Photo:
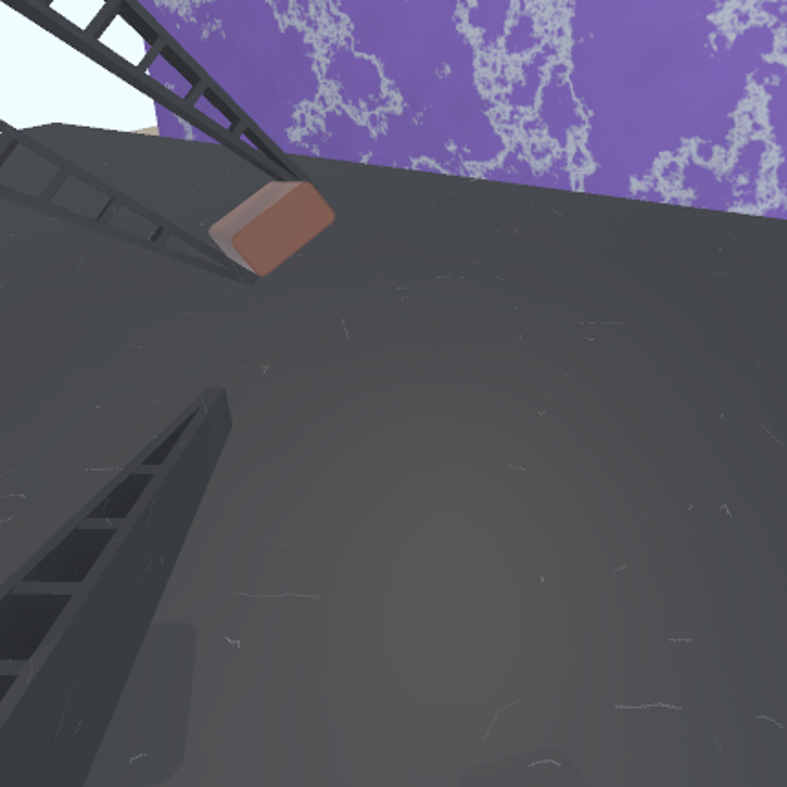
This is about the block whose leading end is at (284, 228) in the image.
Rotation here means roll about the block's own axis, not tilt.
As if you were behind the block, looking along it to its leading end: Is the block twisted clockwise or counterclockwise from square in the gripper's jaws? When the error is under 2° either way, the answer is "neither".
counterclockwise
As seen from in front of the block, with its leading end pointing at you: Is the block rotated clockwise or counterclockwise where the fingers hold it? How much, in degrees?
18° clockwise
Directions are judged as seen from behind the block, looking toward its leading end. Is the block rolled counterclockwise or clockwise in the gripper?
counterclockwise
